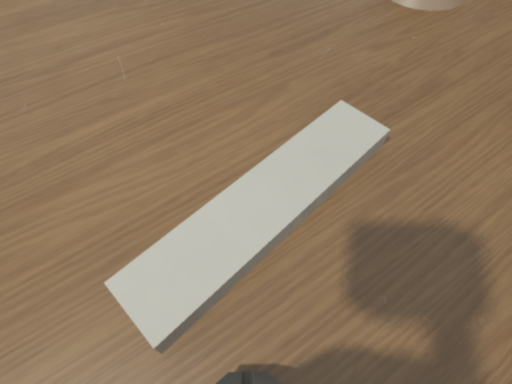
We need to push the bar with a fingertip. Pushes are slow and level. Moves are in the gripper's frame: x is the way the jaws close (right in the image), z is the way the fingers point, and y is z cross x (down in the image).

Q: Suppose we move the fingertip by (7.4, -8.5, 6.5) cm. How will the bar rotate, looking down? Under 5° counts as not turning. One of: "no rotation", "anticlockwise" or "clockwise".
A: no rotation

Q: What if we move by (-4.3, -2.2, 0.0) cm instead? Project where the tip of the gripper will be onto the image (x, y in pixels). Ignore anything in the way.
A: (110, 311)

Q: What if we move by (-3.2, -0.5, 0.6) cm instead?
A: (151, 354)

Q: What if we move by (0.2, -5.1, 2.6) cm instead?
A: (253, 208)
